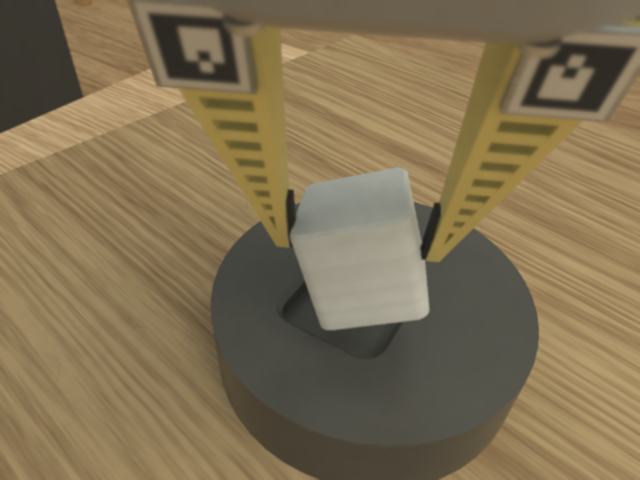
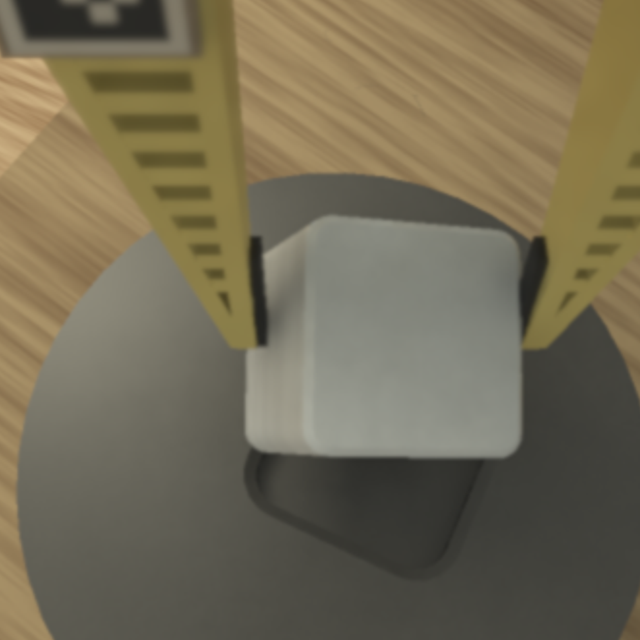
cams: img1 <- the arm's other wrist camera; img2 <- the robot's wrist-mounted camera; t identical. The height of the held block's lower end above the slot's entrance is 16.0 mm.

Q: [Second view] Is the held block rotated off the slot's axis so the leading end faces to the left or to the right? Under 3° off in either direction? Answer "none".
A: left
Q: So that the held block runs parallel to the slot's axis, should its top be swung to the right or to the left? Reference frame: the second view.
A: left
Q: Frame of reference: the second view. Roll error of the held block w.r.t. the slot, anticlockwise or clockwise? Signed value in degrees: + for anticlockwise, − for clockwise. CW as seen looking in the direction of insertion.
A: 25
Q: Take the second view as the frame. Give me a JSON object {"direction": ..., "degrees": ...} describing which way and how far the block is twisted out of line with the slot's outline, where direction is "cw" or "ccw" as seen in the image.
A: {"direction": "ccw", "degrees": 25}
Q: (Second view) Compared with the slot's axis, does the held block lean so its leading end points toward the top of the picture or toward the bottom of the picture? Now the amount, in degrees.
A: up, 9°
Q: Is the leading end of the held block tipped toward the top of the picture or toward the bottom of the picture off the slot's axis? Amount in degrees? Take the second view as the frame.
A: up, 9°
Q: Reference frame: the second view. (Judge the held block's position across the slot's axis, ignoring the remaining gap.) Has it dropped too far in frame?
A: No
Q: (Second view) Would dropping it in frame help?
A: Yes
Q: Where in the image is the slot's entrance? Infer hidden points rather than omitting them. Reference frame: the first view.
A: (348, 298)
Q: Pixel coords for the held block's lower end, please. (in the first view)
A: (375, 292)
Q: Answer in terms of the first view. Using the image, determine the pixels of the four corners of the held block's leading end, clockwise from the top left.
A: (333, 270), (421, 257), (426, 318), (323, 331)
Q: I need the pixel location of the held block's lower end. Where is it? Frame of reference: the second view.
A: (338, 356)
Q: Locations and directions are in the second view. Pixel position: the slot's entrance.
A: (380, 440)
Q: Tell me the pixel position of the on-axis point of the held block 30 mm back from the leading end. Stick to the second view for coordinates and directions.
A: (414, 338)
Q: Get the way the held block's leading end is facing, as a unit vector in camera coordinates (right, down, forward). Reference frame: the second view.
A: [-0.31, 0.11, 0.95]
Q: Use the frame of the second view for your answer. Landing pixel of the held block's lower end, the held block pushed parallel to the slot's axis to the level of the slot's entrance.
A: (337, 377)
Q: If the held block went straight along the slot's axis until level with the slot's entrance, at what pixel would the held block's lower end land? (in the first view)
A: (370, 326)
